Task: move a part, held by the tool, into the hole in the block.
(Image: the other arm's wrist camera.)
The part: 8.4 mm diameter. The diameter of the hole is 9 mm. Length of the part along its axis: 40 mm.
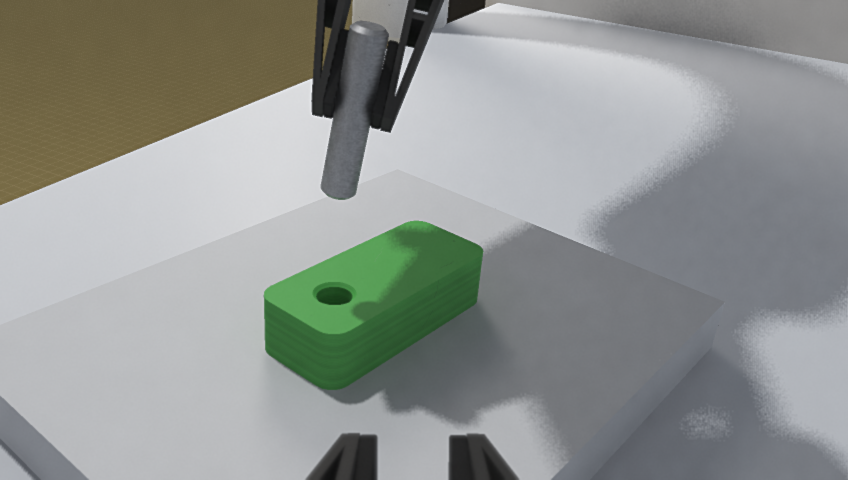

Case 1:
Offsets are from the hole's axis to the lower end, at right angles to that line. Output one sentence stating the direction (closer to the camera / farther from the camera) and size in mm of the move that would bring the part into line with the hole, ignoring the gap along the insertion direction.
Move it 1 mm closer to the camera.
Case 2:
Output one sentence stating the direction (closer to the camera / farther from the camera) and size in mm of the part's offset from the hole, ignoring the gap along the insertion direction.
The part is 1 mm farther from the camera.
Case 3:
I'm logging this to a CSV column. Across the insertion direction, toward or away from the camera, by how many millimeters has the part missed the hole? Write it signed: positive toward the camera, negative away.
-1
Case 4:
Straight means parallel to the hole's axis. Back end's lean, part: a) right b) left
a
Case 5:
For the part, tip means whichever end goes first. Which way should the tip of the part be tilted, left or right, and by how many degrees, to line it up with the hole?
Right, 9 degrees
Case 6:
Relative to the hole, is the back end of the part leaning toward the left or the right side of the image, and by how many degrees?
Toward the right side, 9 degrees
